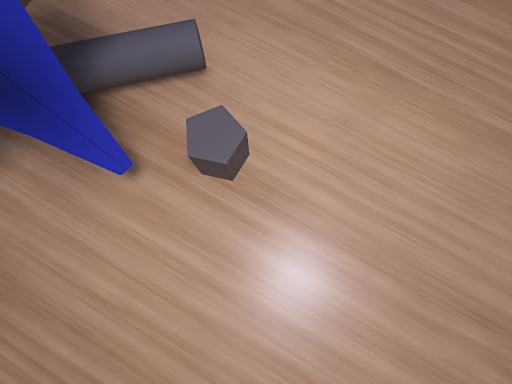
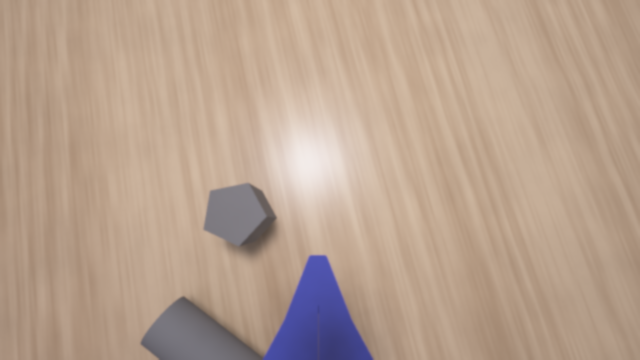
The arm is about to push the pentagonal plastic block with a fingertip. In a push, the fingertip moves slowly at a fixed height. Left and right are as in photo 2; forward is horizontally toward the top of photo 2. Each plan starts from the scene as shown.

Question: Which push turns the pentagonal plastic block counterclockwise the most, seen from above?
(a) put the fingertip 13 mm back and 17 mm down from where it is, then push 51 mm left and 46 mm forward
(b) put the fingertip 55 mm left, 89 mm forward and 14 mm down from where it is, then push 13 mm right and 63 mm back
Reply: (a)

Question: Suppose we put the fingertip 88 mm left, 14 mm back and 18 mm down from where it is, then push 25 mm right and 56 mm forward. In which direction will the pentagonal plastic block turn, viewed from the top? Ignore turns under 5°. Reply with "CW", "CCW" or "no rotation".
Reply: CW

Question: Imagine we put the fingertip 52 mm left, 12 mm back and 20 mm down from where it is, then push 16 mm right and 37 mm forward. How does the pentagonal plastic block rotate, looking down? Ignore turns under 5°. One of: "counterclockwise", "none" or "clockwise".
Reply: counterclockwise

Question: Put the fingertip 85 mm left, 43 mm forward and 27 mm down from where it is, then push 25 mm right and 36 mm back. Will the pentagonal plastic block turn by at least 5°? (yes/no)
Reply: yes

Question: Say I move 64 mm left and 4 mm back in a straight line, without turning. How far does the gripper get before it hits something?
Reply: All the way

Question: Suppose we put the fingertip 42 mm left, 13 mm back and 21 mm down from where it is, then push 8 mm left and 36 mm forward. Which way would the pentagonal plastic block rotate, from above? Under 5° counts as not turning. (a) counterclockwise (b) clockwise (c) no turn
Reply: c

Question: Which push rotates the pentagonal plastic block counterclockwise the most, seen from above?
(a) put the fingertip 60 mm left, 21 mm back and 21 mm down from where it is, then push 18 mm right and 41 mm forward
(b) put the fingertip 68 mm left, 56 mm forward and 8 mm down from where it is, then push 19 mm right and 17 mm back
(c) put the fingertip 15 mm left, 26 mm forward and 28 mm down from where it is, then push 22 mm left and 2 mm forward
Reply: (a)

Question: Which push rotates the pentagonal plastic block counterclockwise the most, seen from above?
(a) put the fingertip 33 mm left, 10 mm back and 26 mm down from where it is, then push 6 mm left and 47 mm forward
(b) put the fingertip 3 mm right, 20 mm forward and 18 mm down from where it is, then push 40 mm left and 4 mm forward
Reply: (a)
